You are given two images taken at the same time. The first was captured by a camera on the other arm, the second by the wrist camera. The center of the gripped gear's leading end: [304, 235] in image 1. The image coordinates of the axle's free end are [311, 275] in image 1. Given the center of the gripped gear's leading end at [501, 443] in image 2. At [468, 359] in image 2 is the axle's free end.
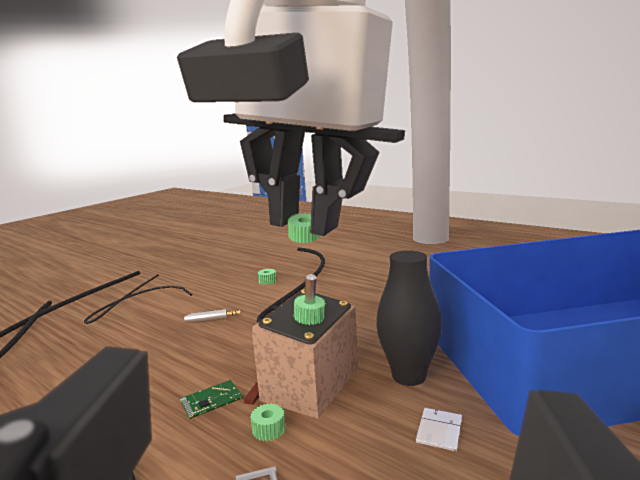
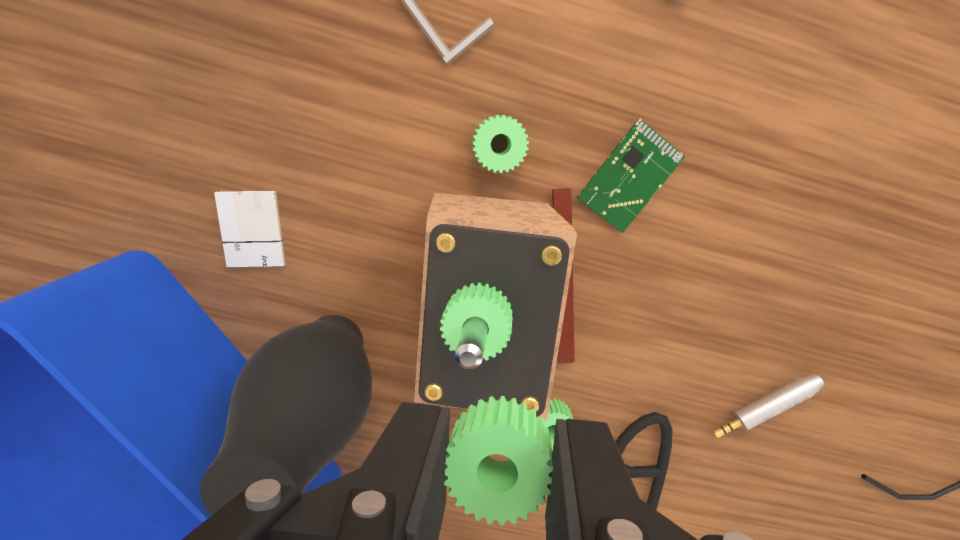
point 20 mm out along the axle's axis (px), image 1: [312, 248]
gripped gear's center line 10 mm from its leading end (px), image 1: [304, 222]
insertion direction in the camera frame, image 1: [-0.05, 0.94, 0.34]
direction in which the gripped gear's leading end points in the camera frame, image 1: [-0.01, 0.88, 0.47]
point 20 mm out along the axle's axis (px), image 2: [458, 399]
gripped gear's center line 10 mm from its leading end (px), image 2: [498, 468]
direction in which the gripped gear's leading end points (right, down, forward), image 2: [0.10, -0.14, 0.99]
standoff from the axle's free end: 25 mm
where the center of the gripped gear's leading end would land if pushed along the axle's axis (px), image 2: [505, 386]
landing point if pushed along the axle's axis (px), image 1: [302, 268]
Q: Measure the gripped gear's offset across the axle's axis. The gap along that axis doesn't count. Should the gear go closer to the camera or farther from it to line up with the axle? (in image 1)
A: Closer
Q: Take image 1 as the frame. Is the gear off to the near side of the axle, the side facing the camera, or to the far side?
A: far
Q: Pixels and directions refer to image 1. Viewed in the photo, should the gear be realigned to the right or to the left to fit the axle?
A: Right
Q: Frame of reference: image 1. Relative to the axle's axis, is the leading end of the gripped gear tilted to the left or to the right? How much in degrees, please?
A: right, 2°
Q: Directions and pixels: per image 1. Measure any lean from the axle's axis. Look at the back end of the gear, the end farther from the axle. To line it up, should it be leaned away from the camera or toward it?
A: Away
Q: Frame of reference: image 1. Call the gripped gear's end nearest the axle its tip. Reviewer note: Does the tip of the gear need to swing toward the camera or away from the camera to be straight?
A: The tip needs to swing 8° toward the camera.
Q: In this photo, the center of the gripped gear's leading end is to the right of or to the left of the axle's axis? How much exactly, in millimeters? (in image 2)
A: right, 11 mm
